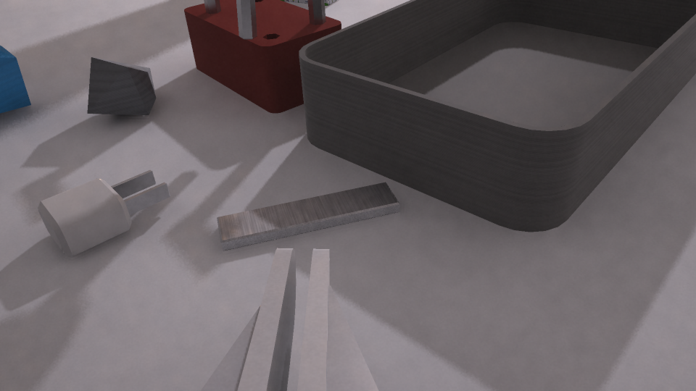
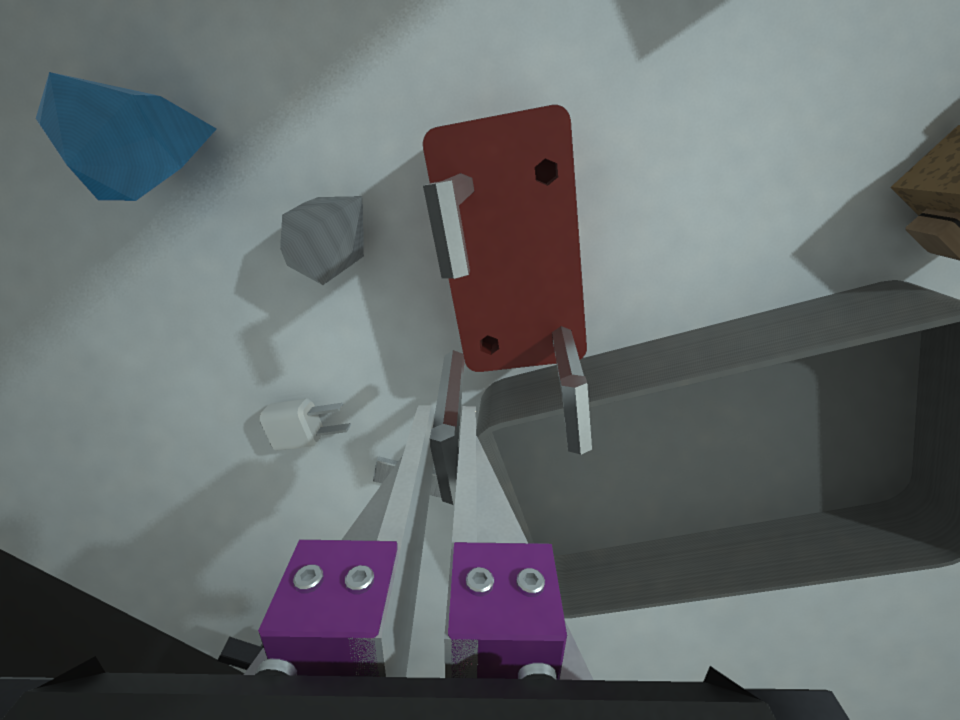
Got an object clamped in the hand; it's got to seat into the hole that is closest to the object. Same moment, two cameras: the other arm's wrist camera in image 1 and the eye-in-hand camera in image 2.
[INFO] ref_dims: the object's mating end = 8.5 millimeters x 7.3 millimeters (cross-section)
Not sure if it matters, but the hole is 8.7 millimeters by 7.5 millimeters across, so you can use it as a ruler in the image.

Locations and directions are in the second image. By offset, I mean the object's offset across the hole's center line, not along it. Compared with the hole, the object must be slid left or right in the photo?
Right
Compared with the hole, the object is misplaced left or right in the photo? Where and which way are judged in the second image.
Left
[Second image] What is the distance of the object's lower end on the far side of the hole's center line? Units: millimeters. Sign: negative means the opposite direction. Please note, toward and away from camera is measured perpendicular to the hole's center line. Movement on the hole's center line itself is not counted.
+7.6
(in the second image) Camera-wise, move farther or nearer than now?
Nearer
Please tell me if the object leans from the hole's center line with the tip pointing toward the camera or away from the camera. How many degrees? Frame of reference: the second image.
0°
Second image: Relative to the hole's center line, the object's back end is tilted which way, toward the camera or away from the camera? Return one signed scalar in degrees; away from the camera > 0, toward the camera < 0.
0
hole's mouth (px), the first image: [271, 36]
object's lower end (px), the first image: [248, 37]
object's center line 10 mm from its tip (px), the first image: [246, 16]
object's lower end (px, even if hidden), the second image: [454, 358]
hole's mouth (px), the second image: [489, 345]
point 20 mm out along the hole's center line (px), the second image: [485, 367]
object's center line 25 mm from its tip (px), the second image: [450, 390]
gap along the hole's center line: 3.9 mm
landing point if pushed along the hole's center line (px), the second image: [455, 354]
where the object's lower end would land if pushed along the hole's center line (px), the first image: [249, 45]
